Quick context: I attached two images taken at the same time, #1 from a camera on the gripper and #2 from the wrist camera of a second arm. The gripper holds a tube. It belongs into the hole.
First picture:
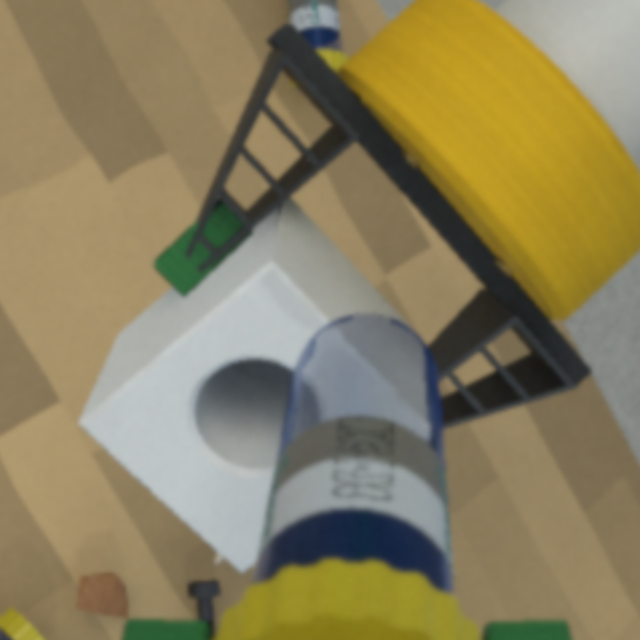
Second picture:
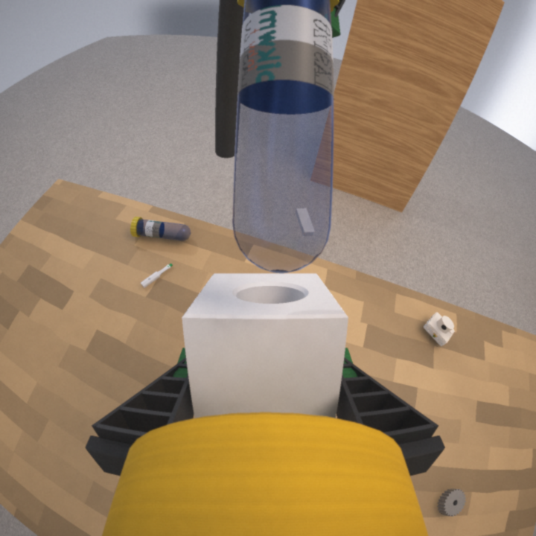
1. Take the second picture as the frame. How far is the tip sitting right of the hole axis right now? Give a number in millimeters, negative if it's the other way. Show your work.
Tip at (279, 271), hole at (270, 291)
Gap along the axis ≈ 15.3 mm
Pushed straight in, it lands at (279, 323)
Its miss has a component of 8.7 px right
Scale that way ≈ 2.94 px/mm
Offset = 8.7 / 2.94 = 3.0 mm
Answer: 3.0
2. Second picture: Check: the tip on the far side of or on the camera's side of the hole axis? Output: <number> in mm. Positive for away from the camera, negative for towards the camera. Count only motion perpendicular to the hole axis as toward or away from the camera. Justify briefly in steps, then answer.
The second picture: tip at (279, 271), hole at (270, 291)
The first picture: tip at (367, 355), hole at (256, 419)
Let g be the gap along the axis, d the offset away from the second picture's camera, and s the offset to the right in the second picture
s ≈ 3.0 mm
In the second picture it looks 5.5 mm out along the axis: 0.96 g + 0.29 d = 5.5
In the first picture it looks 19.0 mm across the axis (right is positive): -0.66 d - 0.75 s = 19.0
Solving: g = 15.5 mm, d = -32.2 mm
Answer: -32.2
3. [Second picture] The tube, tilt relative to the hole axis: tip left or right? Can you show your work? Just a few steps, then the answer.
Tip at (279, 271)
50 mm back along its center line: (285, 93)
If it were straight, that would be at (279, 91)
The difference has a component of 6.0 px right
At about 3.64 px/mm, that's 6.0 / 3.64 = 1.6 mm
Its back end leans asin(1.6 / 50) = 2° that way, so its tip points left
Answer: Left
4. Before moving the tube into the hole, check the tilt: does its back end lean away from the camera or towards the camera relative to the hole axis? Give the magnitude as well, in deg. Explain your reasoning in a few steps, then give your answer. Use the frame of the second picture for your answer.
If it were straight, the tube would be seen about 77° from end-on
It's seen about 79° from end-on
Its back end leans 79 - 77 = 2° away from the camera, so its tip points towards the camera
Answer: Away, 2°
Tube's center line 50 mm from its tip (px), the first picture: (359, 499)
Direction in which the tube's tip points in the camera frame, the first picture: [0.07, -0.38, 0.92]
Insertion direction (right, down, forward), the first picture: [0.03, -0.39, 0.92]
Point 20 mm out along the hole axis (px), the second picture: (270, 240)
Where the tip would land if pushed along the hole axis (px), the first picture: (366, 322)
